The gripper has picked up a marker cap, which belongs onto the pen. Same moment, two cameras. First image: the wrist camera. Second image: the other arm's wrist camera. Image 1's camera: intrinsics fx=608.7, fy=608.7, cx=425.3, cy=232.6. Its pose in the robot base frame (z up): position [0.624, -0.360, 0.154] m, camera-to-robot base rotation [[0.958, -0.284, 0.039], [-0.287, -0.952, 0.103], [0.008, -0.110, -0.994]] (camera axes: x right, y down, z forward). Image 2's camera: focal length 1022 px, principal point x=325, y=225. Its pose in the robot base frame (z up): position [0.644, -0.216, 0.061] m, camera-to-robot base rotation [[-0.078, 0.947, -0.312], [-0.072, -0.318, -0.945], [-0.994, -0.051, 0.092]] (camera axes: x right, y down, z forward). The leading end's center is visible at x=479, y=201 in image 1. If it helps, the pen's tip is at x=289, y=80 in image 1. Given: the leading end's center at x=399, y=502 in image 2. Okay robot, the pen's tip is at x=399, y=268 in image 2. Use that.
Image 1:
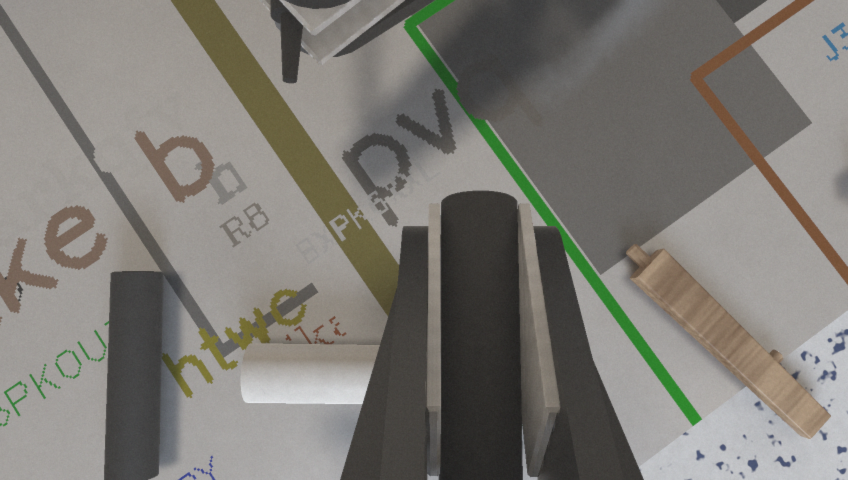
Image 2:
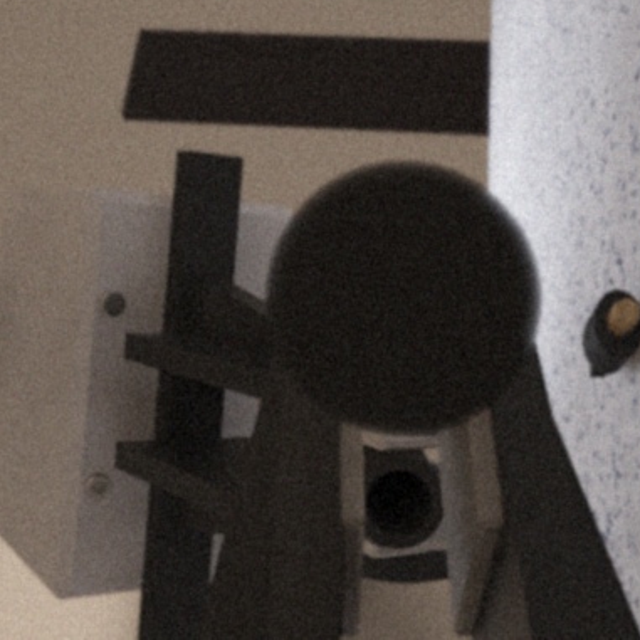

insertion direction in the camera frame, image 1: [0.00, -0.99, 0.13]
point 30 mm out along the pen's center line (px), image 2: x=399, y=265
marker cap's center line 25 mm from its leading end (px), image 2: x=383, y=459
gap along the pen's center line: 18 mm
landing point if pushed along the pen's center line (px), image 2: x=399, y=545
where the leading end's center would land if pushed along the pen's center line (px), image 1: x=478, y=85

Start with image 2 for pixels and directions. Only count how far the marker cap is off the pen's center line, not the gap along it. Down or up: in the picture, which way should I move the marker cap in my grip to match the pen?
up

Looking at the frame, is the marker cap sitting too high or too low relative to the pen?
Too low

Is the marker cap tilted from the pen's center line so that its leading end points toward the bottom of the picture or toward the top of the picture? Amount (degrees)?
down, 1 degree

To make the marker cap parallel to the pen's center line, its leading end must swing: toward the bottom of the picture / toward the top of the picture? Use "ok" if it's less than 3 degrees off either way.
ok

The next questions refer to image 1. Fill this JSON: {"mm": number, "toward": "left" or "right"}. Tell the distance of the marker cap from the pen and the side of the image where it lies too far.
{"mm": 29, "toward": "right"}
